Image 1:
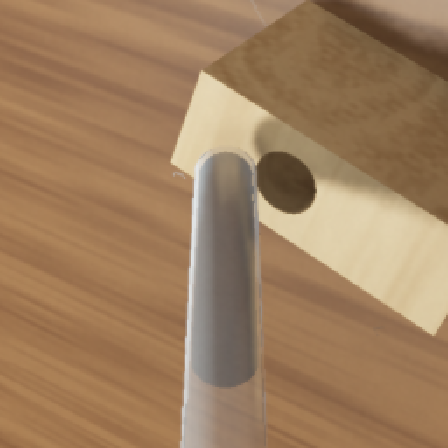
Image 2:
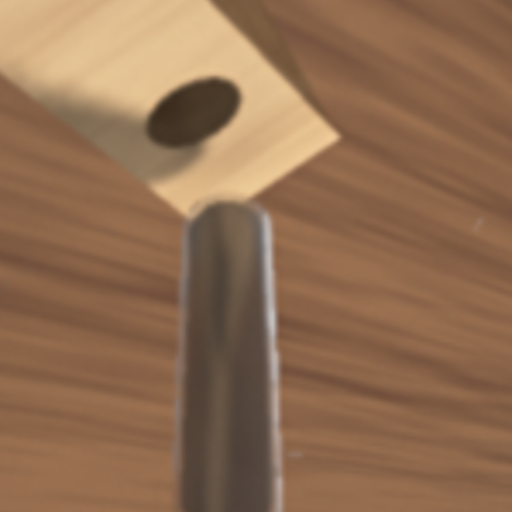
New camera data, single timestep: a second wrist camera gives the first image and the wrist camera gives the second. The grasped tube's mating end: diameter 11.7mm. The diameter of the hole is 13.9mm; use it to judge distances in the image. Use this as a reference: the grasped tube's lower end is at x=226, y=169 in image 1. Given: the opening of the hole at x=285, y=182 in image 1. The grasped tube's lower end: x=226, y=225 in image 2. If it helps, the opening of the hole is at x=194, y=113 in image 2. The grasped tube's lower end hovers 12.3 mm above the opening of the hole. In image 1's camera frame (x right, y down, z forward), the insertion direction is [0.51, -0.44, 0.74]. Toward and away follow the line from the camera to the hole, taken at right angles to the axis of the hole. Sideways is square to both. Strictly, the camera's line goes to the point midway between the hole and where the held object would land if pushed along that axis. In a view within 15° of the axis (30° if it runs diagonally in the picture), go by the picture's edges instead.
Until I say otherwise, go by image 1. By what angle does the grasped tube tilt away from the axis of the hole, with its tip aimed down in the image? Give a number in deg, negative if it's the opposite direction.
-25
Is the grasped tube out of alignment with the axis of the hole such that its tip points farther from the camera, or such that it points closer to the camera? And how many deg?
Farther, 19 degrees
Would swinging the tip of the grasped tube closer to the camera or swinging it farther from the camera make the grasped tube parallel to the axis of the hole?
Closer
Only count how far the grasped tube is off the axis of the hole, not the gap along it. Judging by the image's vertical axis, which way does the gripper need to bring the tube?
Down
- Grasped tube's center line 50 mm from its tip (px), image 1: x=225, y=349
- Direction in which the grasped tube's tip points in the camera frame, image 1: [0.00, -0.55, 0.84]
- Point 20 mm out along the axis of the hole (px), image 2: x=251, y=229
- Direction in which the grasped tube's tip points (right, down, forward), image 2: [0.00, -0.55, 0.84]
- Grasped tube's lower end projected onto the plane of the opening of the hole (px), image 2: x=193, y=157
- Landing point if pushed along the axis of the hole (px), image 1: x=258, y=143
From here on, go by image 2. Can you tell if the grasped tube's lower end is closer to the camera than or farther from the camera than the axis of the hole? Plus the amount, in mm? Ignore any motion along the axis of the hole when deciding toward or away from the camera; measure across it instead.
Farther, 9.2 mm
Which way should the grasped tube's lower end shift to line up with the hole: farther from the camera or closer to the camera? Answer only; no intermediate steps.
Closer
